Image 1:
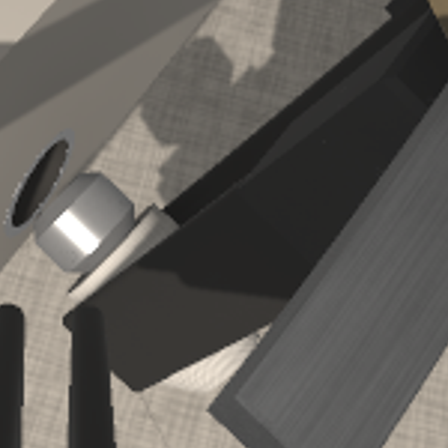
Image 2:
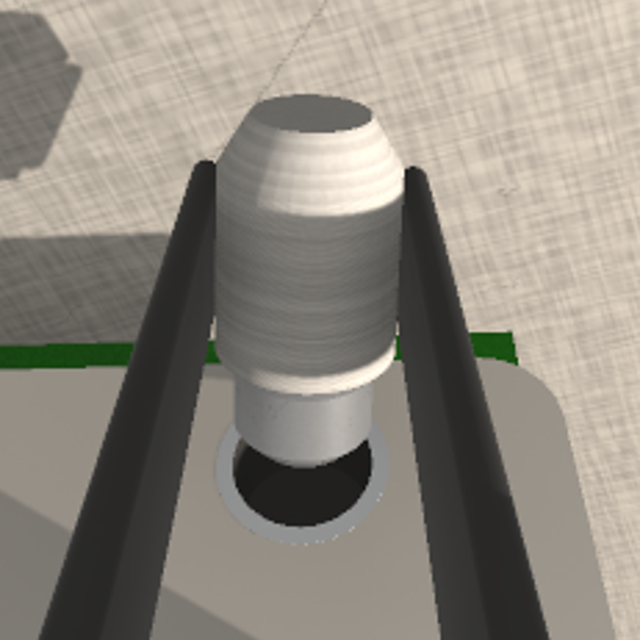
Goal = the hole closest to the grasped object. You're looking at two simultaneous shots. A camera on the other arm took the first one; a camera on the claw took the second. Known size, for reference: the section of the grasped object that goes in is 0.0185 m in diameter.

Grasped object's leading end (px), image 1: (57, 197)
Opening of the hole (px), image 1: (40, 183)
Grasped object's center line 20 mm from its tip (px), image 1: (133, 270)
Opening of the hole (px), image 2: (302, 461)
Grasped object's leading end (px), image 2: (301, 436)
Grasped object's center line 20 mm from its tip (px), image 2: (305, 300)
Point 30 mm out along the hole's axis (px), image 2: (288, 305)
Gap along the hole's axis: 4.0 mm
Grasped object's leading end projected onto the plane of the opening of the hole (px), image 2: (303, 455)
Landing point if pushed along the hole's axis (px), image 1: (39, 186)
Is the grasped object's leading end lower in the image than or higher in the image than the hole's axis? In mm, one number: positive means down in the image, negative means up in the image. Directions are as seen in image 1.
0.6
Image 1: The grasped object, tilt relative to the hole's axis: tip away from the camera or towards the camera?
Towards
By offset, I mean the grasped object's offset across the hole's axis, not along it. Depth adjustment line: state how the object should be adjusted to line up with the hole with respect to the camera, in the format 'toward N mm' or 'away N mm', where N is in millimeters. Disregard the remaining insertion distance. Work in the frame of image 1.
toward 0.7 mm
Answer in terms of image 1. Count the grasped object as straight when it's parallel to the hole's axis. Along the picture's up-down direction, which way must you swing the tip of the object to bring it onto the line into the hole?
Downward
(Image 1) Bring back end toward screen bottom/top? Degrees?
Toward screen top, 13°
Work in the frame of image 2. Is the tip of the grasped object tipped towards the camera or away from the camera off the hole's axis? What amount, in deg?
18° towards
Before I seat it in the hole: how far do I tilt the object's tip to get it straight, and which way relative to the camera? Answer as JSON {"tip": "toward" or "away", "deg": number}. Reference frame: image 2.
{"tip": "away", "deg": 18}
